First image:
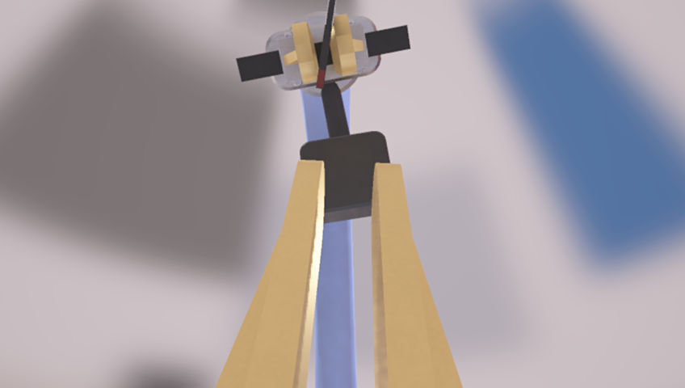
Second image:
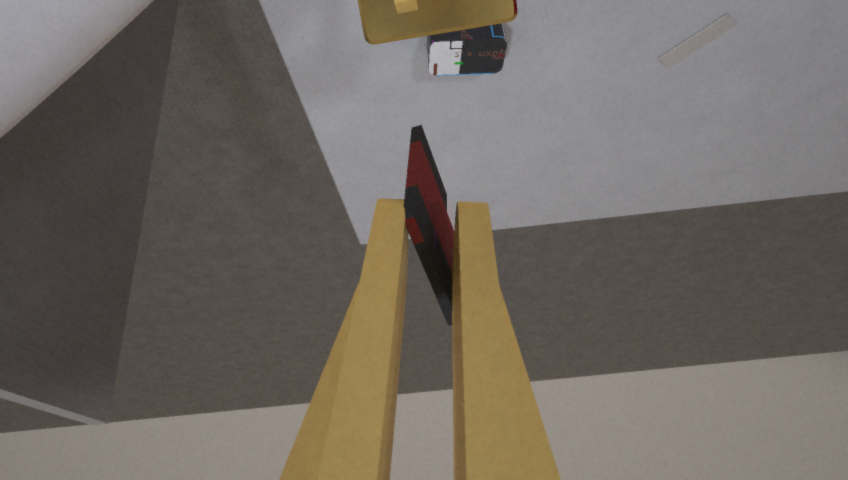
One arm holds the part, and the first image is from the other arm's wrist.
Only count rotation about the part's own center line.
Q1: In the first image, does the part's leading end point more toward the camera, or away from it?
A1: Toward

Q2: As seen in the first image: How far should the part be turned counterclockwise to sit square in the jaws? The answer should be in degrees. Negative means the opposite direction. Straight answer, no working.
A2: 20

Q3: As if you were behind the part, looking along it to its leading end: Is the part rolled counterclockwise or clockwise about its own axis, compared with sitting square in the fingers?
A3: Counterclockwise
